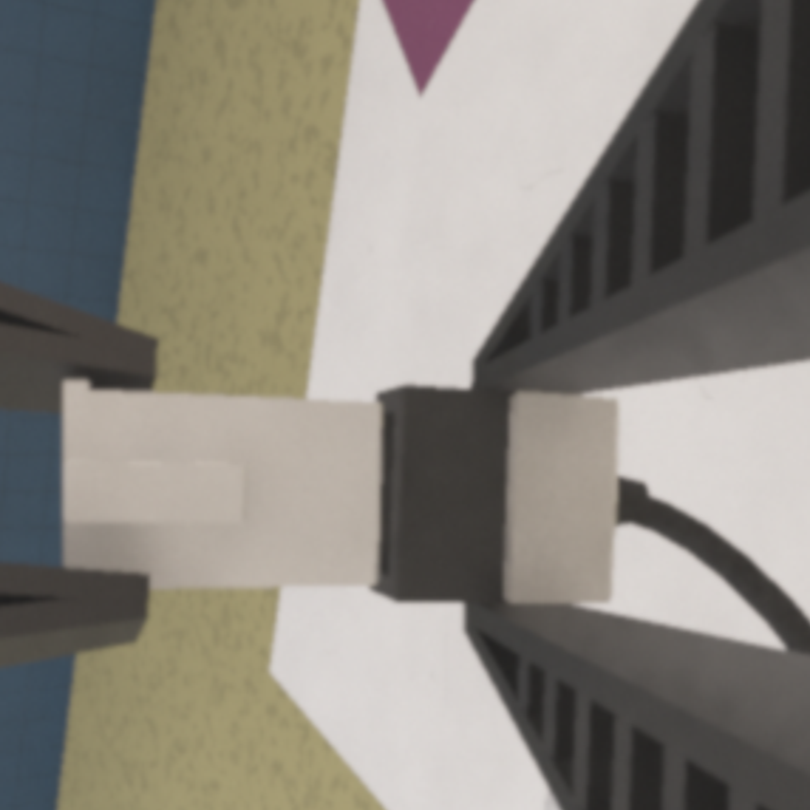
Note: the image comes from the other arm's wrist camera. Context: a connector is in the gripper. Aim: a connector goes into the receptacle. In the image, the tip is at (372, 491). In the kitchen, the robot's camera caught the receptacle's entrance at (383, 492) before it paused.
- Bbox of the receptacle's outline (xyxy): [373, 409, 394, 577]
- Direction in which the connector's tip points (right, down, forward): [0.94, 0.00, 0.33]
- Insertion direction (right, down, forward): [0.94, 0.02, 0.33]
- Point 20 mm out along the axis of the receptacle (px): (202, 486)
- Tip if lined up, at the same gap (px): (345, 491)
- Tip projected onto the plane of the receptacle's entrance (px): (414, 493)
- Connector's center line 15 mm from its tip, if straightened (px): (220, 486)
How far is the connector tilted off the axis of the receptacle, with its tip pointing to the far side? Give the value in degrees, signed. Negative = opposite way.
0
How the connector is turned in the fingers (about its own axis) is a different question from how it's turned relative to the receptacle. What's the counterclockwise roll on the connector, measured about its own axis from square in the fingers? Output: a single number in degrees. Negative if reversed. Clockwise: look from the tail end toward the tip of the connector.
-24
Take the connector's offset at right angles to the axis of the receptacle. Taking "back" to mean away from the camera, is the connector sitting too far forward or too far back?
too far forward
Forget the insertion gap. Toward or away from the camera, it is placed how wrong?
Too much toward the camera
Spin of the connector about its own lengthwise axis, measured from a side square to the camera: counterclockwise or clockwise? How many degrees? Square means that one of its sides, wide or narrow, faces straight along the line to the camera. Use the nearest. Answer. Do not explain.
4° clockwise
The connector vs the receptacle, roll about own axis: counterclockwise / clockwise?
Clockwise
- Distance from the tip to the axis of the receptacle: 13.5 mm
